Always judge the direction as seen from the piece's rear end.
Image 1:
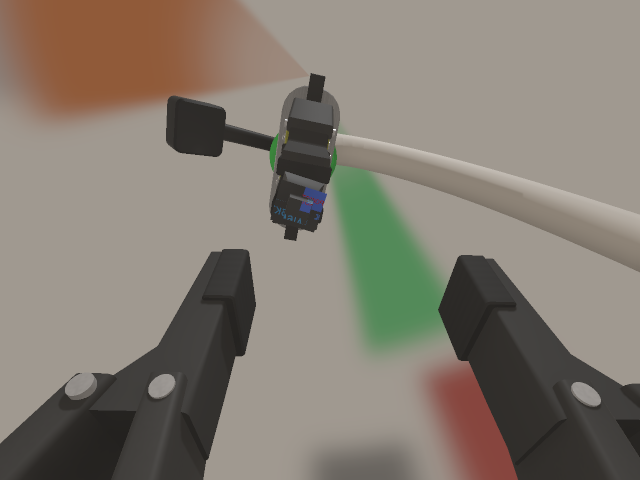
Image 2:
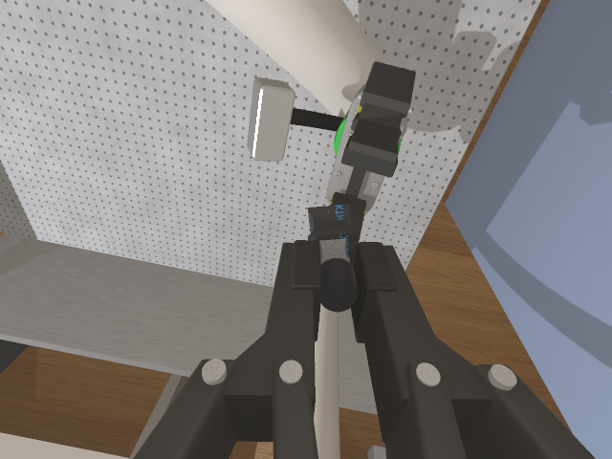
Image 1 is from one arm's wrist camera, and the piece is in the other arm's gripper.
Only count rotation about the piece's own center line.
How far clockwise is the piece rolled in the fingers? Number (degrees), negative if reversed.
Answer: -7.4
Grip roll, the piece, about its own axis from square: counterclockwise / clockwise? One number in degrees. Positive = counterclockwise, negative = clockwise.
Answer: +7.4
